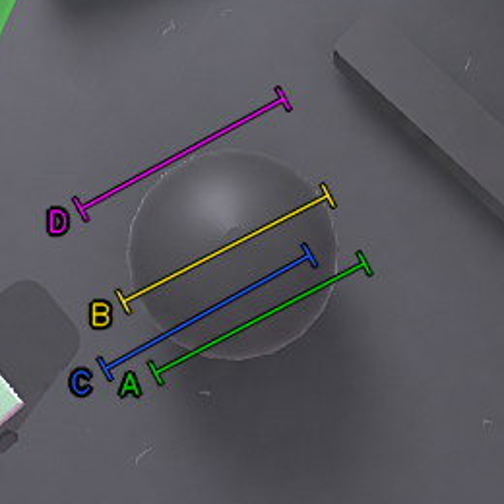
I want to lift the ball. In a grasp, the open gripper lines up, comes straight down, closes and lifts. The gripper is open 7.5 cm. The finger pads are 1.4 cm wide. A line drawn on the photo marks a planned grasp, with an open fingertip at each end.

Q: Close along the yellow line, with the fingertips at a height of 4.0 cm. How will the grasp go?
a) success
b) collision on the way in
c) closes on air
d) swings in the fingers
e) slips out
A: a
